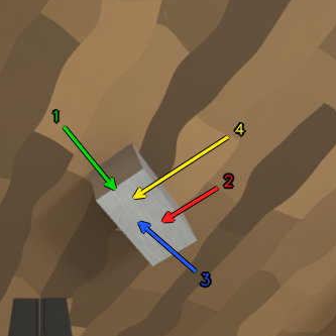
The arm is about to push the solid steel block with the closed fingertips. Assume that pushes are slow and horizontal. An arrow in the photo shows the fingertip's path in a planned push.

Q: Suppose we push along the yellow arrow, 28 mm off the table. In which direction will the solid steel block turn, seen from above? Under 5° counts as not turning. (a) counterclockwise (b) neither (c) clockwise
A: a
